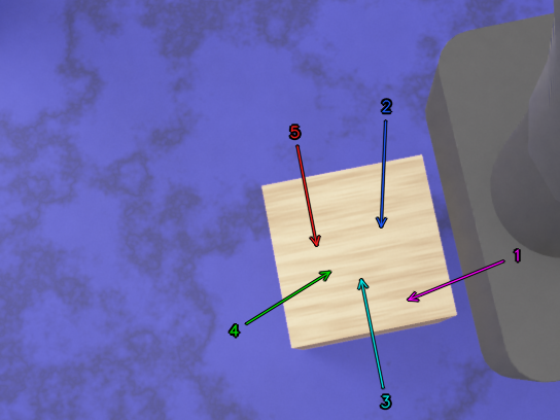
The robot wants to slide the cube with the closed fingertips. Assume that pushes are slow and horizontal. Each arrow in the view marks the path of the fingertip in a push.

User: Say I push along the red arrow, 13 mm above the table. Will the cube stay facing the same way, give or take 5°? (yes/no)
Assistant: no
